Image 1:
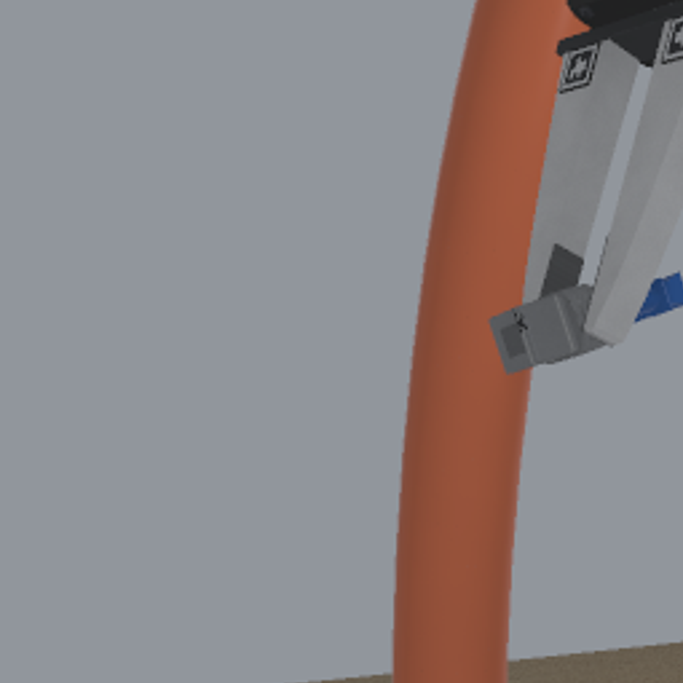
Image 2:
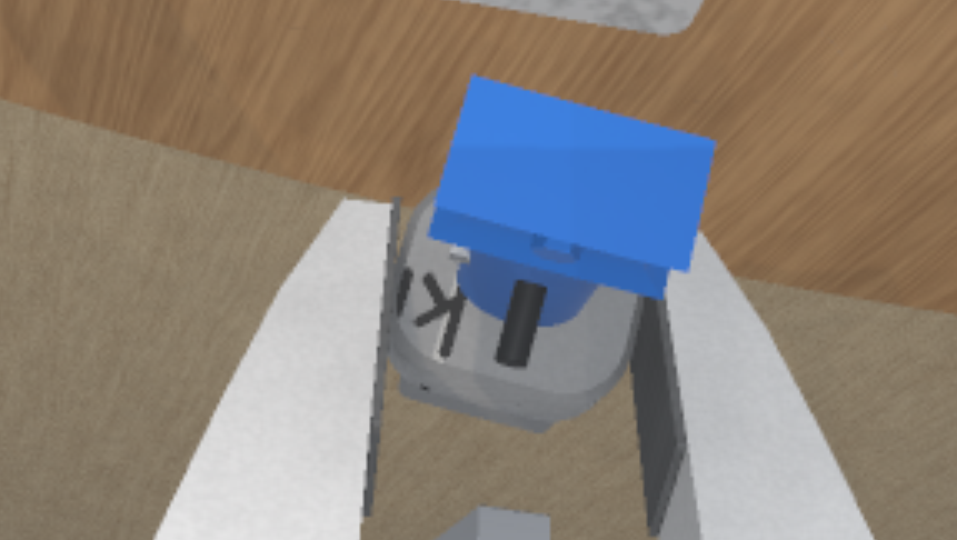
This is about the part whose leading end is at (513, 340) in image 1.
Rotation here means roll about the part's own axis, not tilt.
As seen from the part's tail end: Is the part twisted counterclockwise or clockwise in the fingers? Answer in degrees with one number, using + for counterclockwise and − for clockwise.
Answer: -11

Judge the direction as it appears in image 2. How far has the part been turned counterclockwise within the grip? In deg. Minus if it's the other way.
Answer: -11
